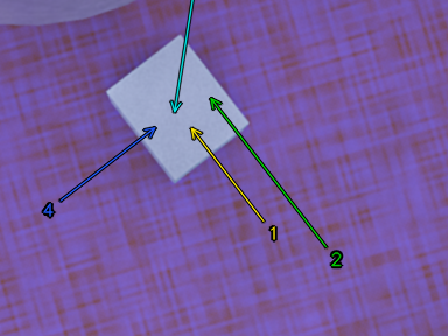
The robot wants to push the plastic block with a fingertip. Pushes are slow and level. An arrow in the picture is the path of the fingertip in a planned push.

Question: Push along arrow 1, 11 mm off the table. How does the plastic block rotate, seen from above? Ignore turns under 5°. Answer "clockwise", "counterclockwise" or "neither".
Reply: neither
